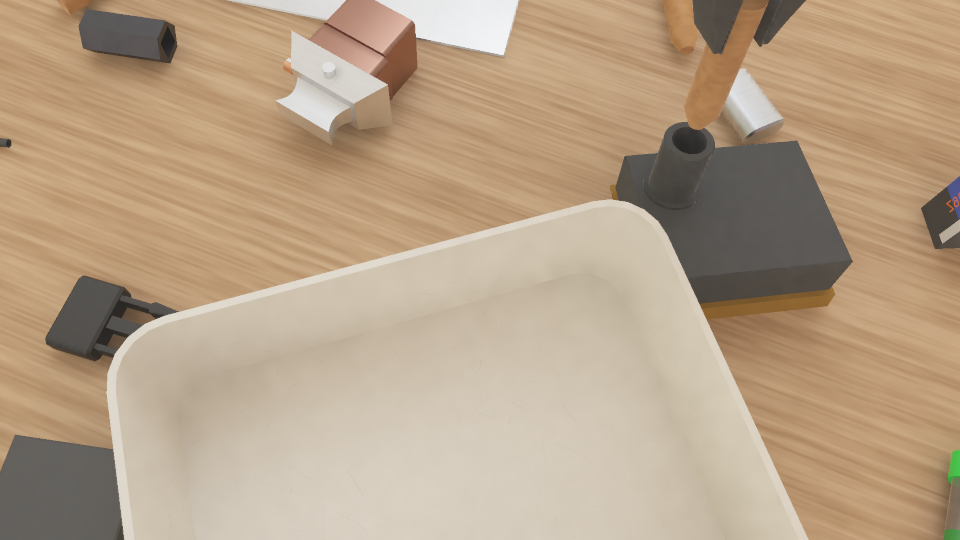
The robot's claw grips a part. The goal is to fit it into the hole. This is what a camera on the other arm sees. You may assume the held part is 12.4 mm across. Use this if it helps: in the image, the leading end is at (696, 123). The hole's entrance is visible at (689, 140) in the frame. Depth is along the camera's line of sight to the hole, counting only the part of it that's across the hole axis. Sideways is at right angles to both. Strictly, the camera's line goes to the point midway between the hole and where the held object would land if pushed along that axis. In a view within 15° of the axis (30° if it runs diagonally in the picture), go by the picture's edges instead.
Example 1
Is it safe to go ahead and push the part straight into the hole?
Yes. It's lined up and straight, so guide it straight in.

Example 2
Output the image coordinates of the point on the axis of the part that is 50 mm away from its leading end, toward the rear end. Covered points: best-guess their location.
(743, 5)

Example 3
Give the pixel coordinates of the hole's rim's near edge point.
(684, 152)

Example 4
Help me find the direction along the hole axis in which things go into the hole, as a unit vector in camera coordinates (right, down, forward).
[-0.03, 0.52, 0.85]

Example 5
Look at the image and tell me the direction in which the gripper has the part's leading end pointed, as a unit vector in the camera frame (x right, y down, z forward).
[-0.03, 0.52, 0.85]

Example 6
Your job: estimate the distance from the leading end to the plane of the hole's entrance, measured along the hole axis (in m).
0.009 m

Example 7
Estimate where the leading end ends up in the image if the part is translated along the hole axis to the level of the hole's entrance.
(689, 140)

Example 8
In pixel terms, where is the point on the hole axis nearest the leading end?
(696, 123)

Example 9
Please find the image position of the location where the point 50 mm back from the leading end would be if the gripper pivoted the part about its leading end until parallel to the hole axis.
(743, 5)

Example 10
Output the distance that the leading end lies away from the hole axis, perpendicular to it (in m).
0.000 m
